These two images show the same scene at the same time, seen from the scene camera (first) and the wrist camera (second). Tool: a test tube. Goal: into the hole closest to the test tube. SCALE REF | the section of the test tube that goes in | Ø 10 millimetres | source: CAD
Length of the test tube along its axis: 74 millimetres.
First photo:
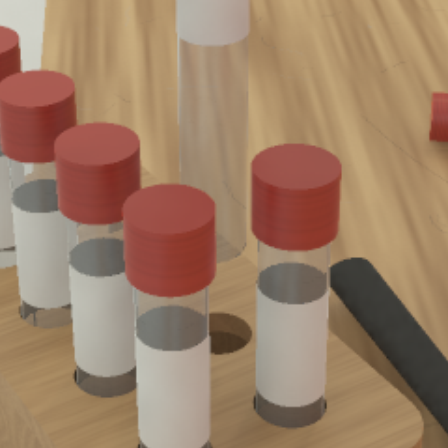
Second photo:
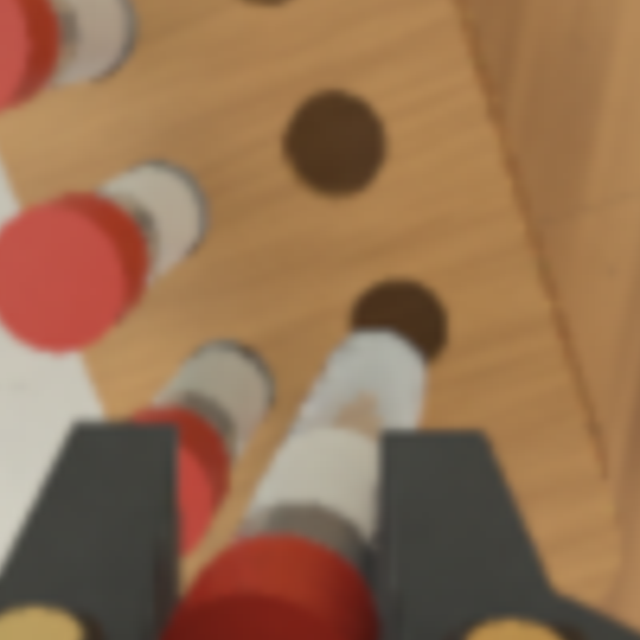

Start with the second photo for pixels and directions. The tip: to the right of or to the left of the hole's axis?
Left
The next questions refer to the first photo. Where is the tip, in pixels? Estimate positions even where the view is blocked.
[214, 246]
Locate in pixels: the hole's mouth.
[218, 333]
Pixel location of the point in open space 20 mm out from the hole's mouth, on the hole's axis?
[217, 228]
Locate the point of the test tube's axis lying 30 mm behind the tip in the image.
[213, 71]
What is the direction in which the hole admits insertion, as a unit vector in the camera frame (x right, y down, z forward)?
[0.05, 0.88, 0.48]
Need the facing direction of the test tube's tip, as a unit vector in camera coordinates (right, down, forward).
[0.05, 0.88, 0.48]
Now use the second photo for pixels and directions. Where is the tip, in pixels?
[374, 381]
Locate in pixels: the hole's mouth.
[398, 329]
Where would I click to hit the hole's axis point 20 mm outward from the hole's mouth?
[382, 371]
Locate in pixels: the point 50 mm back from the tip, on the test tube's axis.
[309, 551]
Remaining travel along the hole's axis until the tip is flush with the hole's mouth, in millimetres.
17.8 mm
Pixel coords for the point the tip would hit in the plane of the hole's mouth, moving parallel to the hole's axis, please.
[389, 342]
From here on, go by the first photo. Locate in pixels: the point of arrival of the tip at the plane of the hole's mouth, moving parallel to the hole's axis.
[214, 339]
